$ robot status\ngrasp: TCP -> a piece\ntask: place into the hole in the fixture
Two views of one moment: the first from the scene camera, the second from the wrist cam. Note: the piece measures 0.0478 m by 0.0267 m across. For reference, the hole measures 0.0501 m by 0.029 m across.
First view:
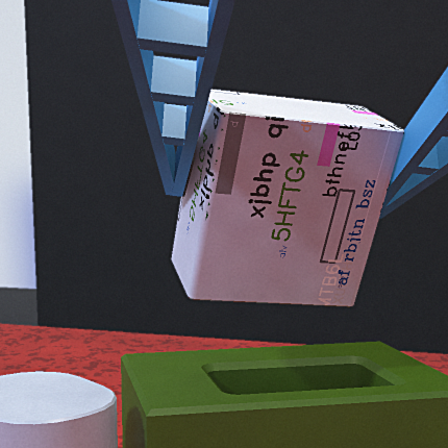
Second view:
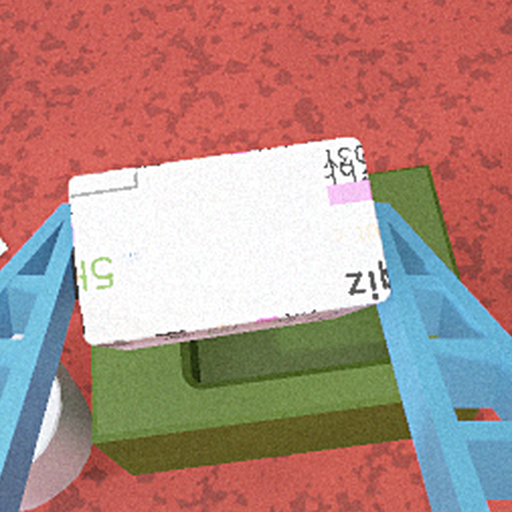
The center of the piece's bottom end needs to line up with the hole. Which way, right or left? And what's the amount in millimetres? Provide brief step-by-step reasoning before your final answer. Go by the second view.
Lower end at [223, 271], hole at [287, 309]
Gap along the axis ≈ 27.6 mm
Pushed straight in, it lands at [236, 314]
Its miss has a component of 50.8 px left
Scale that way ≈ 4.1 px/mm
Offset = 50.8 / 4.1 = 12.4 mm
So: right, 12.4 mm
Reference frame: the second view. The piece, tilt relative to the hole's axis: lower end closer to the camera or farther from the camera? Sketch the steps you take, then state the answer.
If it were straight, the piece would be seen about 24° from end-on
It's seen about 6° from end-on
Its upper end leans 24 - 6 = 18° closer to the camera, so its lower end points farther from the camera
So: farther
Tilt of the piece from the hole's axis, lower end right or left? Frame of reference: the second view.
left
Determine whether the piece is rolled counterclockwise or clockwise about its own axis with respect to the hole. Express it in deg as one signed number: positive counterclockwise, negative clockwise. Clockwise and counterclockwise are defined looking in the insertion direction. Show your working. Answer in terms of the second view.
Across its lower end, its midline runs from [112, 287] to [332, 254]
Matched to the hole, that would run from [112, 284] to [332, 258]
So it's rolled about 2° counterclockwise
So: 2
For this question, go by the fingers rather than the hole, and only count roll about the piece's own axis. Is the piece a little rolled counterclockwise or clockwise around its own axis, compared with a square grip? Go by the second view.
counterclockwise
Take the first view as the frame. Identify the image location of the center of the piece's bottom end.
[260, 282]
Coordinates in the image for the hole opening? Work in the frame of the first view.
[299, 373]
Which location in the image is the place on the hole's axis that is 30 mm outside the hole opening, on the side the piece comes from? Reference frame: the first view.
[302, 272]
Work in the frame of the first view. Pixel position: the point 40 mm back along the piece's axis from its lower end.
[290, 144]
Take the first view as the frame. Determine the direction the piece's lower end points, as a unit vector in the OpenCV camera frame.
[-0.14, 0.88, 0.46]
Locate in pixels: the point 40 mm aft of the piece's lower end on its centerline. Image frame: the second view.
[226, 245]
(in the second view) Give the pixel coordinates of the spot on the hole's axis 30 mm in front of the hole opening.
[280, 259]
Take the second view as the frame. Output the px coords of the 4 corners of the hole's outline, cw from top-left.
[181, 268], [378, 240], [403, 353], [191, 382]
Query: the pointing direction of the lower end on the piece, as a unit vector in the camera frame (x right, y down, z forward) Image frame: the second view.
[-0.02, 0.26, 0.97]
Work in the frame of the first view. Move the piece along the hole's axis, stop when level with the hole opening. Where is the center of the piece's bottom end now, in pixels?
[258, 375]
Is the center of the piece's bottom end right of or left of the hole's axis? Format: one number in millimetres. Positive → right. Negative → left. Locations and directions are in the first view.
-11.9
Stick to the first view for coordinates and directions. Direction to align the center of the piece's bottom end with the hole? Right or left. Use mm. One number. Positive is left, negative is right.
-11.9
